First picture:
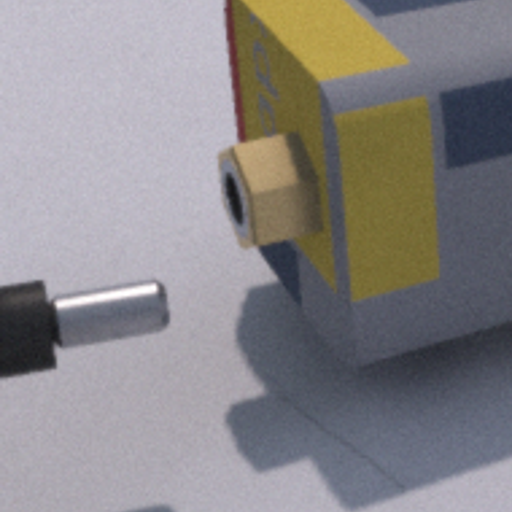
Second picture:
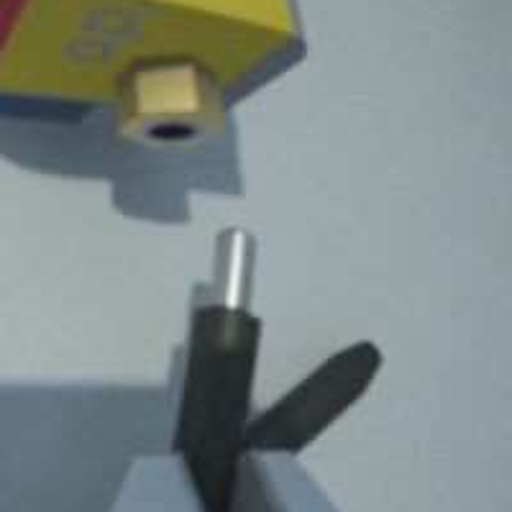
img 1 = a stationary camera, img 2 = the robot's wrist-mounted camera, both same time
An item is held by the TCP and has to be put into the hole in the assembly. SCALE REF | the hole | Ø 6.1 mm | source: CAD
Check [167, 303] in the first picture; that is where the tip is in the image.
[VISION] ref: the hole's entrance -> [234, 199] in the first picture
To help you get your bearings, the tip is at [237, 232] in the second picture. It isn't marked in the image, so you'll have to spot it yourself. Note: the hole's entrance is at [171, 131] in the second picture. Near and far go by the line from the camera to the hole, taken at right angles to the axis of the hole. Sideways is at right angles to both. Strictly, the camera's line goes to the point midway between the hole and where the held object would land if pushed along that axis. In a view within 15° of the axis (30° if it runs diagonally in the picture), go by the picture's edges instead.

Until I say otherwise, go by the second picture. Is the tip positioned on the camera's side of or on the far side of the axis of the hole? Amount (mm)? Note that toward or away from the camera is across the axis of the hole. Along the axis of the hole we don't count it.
9.3 mm to the far side

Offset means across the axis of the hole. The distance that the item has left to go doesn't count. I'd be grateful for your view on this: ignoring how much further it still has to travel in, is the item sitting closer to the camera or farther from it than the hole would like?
farther

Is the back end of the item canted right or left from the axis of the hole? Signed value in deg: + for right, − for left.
-8

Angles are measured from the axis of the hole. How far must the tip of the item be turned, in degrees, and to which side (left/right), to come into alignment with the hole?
8 degrees, left

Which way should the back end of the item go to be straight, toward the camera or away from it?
Away from the camera, by 5°.

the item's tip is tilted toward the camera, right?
no

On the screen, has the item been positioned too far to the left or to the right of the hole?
It has been positioned too far to the right.

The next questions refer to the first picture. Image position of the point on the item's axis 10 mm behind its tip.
[61, 322]

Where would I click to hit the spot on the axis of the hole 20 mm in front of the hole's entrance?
[39, 244]

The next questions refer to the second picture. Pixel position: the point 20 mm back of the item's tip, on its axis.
[218, 386]

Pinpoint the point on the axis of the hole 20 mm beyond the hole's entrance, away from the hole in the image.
[180, 296]

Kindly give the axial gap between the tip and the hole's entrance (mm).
10.8

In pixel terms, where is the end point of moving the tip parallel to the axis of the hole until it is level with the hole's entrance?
[231, 153]

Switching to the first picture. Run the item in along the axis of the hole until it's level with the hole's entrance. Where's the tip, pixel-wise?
[272, 276]

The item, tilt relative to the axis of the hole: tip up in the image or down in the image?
down

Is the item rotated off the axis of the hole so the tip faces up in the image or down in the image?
down
